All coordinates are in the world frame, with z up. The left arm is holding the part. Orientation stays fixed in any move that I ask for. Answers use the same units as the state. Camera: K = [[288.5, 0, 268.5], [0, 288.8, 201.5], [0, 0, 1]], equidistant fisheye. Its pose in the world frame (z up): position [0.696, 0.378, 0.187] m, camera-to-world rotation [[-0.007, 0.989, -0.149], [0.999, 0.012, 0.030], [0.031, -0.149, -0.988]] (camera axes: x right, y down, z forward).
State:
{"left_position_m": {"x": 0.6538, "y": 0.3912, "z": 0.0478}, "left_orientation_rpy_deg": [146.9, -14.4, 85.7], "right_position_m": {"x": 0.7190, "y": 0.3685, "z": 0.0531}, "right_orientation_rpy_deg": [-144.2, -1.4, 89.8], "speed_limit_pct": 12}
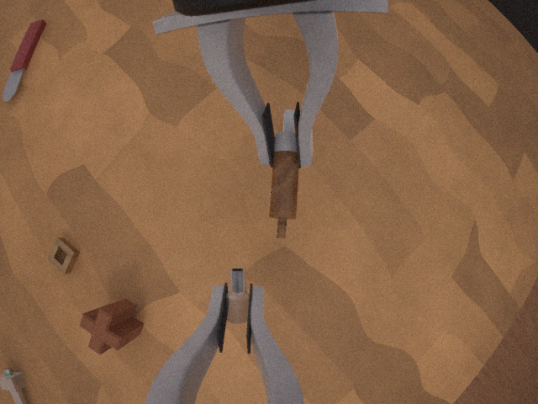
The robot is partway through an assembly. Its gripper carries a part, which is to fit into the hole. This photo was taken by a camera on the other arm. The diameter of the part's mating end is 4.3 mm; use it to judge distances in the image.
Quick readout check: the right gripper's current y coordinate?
0.3685 m

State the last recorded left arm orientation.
[146.9, -14.4, 85.7]
